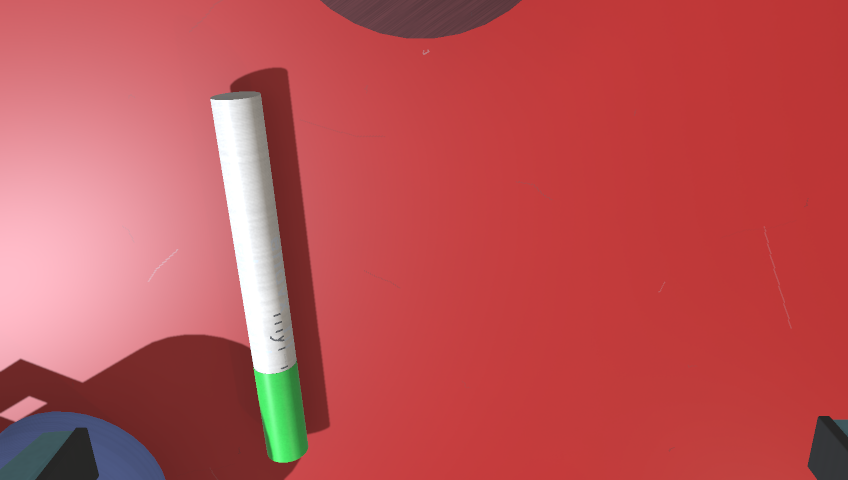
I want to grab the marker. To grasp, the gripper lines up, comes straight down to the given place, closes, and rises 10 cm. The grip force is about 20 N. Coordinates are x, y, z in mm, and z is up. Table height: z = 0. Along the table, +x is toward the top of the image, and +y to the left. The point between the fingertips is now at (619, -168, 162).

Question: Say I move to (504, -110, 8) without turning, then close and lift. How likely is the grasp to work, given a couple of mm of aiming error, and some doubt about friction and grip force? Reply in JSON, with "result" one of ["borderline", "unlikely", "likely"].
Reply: {"result": "likely"}
